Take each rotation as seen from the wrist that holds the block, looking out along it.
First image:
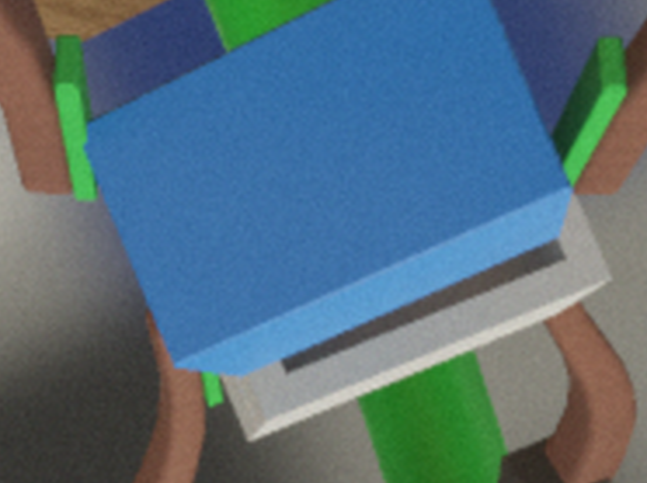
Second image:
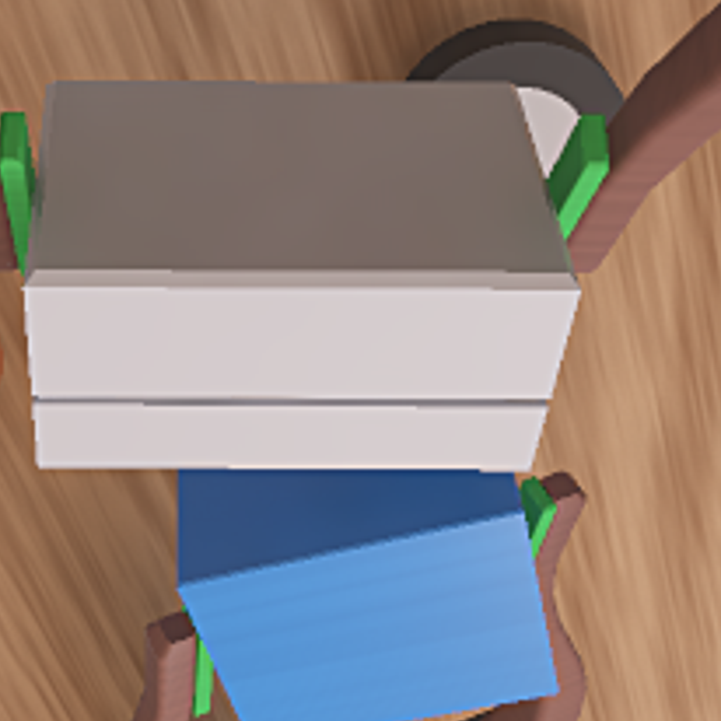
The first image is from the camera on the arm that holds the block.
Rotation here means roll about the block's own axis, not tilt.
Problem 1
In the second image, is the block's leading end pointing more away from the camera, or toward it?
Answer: toward
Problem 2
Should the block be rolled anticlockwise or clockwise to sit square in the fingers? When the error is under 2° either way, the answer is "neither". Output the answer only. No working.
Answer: clockwise
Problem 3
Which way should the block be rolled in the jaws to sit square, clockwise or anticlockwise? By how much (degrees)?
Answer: 23° clockwise
